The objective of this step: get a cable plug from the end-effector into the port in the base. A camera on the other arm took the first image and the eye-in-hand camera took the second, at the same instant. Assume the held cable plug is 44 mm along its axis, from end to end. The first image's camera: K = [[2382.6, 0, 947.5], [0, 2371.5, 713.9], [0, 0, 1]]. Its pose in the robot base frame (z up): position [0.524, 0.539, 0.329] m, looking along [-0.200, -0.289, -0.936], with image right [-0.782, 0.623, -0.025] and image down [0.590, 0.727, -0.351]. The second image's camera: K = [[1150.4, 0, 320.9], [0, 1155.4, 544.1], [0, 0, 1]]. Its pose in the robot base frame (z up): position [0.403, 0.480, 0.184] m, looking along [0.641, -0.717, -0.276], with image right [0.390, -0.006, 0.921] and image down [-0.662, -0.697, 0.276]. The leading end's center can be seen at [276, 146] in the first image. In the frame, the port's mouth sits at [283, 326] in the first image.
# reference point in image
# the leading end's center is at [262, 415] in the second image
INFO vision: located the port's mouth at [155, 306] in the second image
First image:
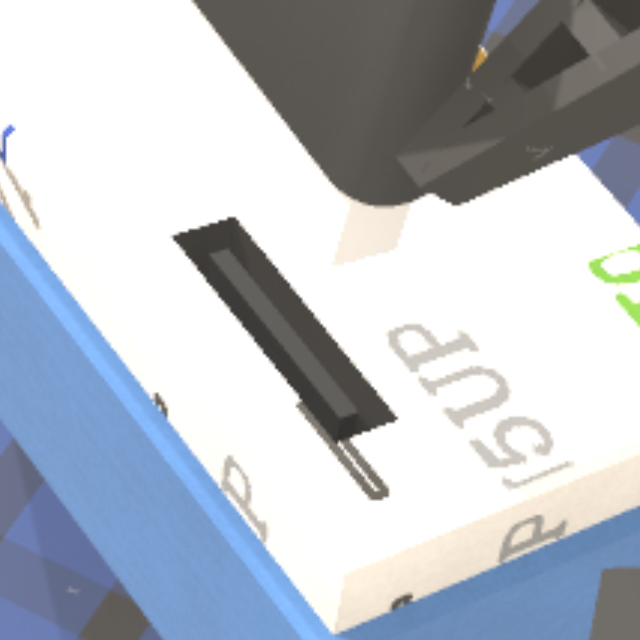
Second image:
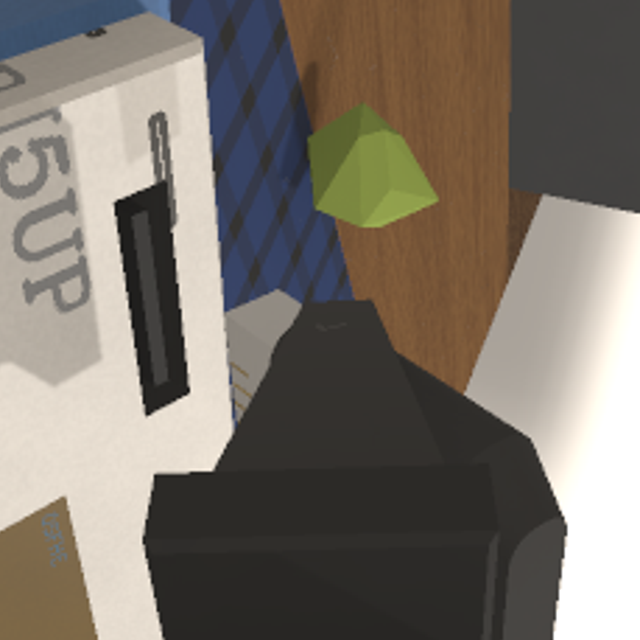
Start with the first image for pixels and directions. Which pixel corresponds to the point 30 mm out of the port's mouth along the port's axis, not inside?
[313, 102]
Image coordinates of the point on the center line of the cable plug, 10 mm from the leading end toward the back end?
[297, 68]
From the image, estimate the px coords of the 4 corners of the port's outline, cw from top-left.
[170, 235], [234, 215], [399, 419], [335, 443]
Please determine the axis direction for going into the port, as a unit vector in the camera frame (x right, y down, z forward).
[-0.30, 0.57, 0.77]
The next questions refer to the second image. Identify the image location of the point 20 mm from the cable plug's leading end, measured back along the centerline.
[370, 501]
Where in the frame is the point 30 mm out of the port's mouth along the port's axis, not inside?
[319, 422]
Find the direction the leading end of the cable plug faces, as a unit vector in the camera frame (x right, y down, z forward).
[-0.61, -0.52, 0.60]
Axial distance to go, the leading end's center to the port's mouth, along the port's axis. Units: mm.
20.2 mm
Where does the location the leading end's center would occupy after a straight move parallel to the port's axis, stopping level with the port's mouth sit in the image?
[158, 340]
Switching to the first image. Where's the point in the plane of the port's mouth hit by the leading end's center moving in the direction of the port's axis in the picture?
[258, 293]
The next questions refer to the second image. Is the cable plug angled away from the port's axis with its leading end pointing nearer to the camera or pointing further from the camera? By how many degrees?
6° further
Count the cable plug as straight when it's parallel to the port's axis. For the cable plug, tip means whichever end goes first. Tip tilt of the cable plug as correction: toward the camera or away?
As correction, the tip should be tilted 6° toward the camera.
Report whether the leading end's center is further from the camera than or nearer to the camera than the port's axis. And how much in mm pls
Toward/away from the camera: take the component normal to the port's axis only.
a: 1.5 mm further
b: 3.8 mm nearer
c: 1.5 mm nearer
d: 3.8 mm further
d
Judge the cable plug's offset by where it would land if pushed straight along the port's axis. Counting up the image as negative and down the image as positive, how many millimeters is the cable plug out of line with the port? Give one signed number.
+3.2 mm
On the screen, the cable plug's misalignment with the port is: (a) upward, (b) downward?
(b) downward
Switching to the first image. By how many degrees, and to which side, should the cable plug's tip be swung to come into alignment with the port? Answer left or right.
6 degrees, right
